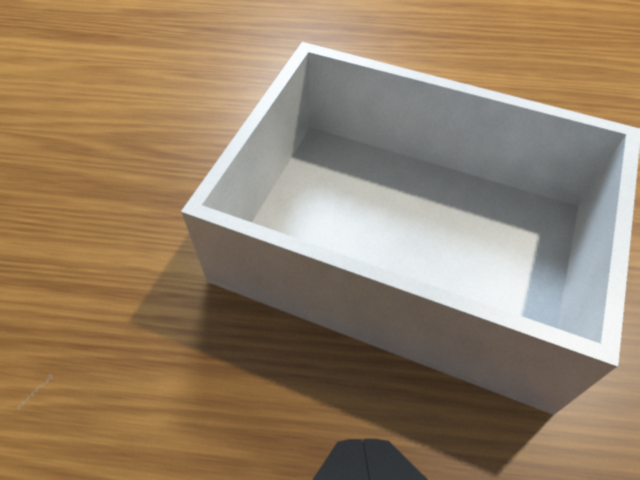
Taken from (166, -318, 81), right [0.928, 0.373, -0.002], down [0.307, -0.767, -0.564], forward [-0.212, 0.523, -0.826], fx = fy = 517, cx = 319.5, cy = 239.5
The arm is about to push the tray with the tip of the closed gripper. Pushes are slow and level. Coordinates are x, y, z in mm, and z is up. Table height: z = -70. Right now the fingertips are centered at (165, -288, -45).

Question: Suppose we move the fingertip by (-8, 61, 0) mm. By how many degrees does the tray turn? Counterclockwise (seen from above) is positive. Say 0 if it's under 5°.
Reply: 0
